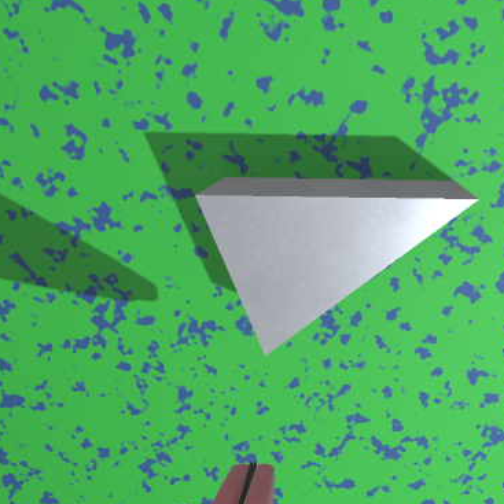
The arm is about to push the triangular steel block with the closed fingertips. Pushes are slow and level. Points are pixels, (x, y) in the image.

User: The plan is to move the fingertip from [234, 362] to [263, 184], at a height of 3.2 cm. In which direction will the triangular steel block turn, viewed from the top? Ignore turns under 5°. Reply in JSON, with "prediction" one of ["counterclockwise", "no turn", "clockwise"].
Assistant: {"prediction": "clockwise"}
